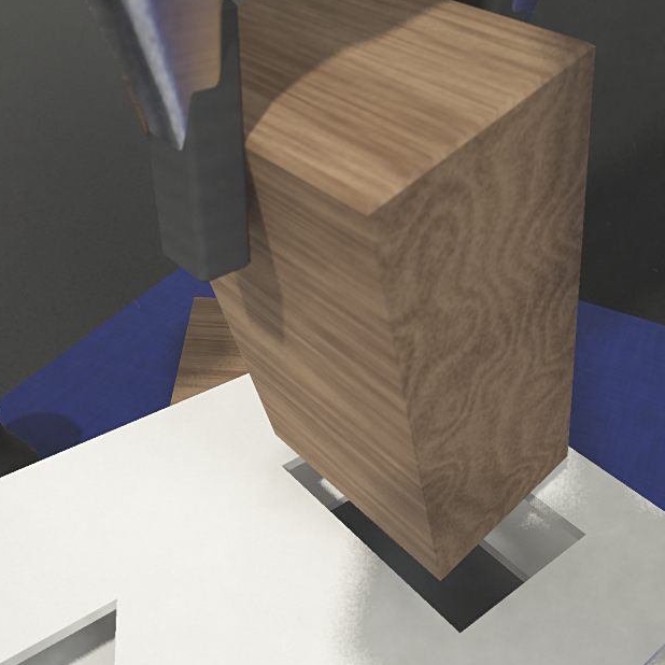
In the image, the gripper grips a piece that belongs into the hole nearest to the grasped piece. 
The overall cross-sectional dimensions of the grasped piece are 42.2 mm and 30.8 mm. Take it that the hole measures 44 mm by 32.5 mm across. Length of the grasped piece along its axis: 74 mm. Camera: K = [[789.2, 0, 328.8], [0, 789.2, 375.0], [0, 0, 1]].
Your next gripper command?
Swing the piece's top 12° to the right and 16° away from the viewer, pivoting on its lower end. Shift the piece 5 mm to the right and 5 mm toward the viewer. Then slide it straight in.
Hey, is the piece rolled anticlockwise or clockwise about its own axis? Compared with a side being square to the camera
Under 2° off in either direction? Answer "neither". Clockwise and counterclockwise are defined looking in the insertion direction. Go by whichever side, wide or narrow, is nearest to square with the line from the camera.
Anticlockwise
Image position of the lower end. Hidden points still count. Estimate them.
[413, 446]
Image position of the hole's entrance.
[429, 499]
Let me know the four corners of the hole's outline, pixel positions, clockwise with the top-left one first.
[281, 465], [407, 400], [586, 534], [460, 633]
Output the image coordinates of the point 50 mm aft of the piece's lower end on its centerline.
[371, 232]
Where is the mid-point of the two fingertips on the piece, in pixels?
[350, 205]
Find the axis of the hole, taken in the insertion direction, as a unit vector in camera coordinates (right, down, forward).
[-0.08, 0.79, 0.61]
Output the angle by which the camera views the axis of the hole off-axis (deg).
45°
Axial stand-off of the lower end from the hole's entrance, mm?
7 mm
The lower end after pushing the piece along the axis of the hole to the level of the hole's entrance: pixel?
[408, 474]
